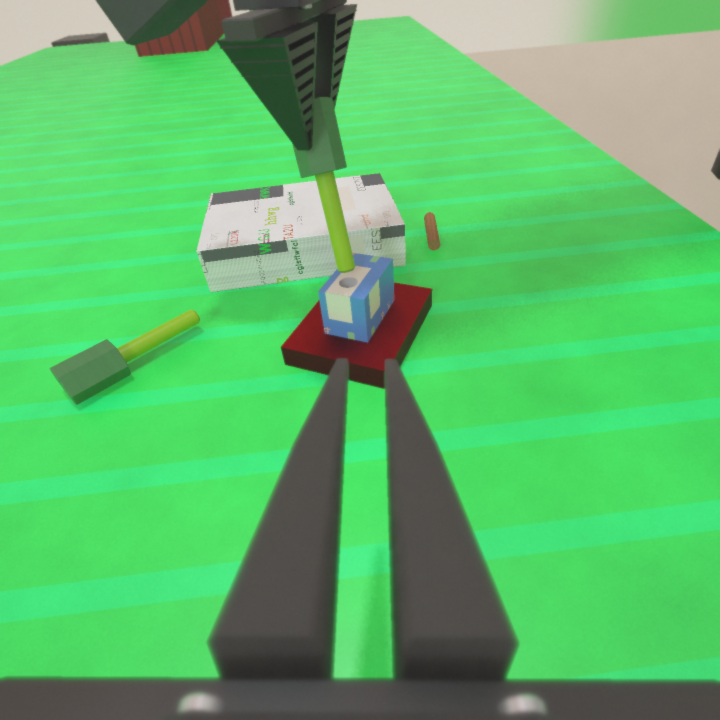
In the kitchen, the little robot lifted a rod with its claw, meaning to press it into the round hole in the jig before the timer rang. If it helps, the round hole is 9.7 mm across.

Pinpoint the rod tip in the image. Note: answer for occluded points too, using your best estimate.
(347,271)
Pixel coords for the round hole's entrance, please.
(348,282)
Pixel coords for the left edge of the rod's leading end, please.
(341,272)
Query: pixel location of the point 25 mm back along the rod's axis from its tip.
(335,220)
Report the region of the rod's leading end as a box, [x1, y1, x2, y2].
[341, 269, 353, 272]
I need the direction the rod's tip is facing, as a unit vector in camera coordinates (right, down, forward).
[0.21, 0.90, 0.38]
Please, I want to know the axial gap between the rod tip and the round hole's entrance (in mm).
3.6
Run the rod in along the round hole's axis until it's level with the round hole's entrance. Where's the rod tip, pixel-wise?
(348,277)
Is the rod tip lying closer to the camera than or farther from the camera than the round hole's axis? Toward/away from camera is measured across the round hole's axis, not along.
farther
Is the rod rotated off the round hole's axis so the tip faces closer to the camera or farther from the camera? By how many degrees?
19° closer
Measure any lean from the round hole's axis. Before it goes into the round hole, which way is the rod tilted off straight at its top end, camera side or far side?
Far side
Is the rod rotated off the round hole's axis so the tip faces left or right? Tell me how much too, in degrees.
7° right
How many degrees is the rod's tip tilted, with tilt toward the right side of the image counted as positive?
7°
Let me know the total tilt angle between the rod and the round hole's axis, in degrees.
21
